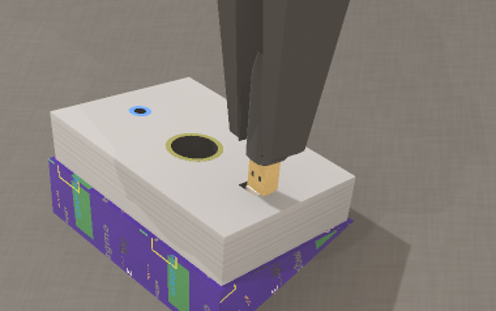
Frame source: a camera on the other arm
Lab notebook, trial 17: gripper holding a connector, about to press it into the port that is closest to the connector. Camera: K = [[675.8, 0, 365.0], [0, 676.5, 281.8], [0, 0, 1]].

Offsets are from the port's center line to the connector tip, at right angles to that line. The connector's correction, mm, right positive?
-2.7 mm

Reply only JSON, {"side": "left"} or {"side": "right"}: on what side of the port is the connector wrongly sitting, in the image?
{"side": "right"}

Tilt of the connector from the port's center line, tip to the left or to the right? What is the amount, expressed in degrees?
0 degrees

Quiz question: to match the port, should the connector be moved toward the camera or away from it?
Away from it

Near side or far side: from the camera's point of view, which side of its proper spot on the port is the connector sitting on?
Near side
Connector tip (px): x=263, y=188
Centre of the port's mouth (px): x=255, y=187
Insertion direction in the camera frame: [-0.18, 0.76, 0.63]
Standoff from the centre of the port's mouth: 1.8 mm
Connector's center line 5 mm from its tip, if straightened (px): x=264, y=175
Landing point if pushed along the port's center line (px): x=263, y=192
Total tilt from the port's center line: 0 degrees
